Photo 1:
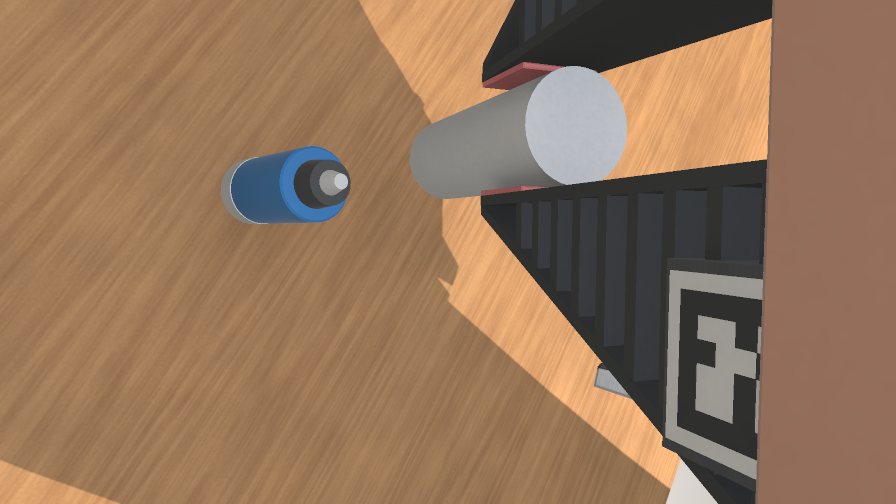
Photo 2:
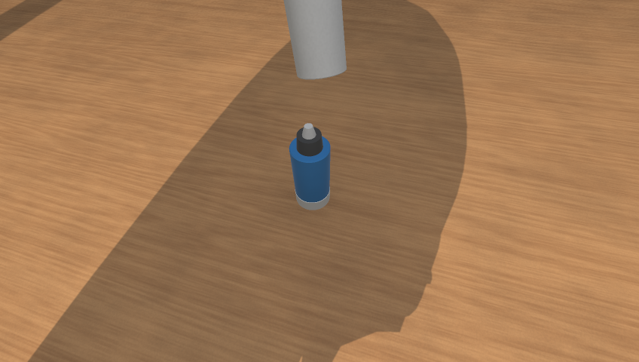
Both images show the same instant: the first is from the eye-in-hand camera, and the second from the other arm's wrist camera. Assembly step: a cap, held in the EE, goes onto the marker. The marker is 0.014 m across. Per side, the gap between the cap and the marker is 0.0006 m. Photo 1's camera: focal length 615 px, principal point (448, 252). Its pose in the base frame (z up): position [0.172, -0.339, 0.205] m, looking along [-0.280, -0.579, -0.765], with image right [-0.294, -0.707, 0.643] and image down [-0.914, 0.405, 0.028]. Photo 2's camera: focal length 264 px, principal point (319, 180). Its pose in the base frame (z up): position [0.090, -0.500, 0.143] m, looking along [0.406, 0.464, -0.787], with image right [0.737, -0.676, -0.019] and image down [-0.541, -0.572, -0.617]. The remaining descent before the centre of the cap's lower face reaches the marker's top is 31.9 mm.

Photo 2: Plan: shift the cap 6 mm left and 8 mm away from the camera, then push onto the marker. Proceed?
Not yet. Swing the cap's tail end 6.2 deg right and 17.5 deg towards the camera, pivoting on its leading end. Then make that move, and push it straight on.
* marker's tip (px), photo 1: (341, 181)
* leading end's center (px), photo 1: (445, 160)
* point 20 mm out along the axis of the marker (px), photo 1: (383, 176)
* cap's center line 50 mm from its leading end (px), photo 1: (556, 132)
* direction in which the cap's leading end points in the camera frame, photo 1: [-0.37, -0.05, 0.93]
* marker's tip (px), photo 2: (308, 125)
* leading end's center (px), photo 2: (321, 72)
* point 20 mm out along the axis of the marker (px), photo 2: (305, 89)
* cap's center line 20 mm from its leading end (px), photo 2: (313, 8)
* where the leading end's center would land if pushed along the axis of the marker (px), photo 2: (322, 137)
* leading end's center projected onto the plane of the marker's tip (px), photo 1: (372, 170)
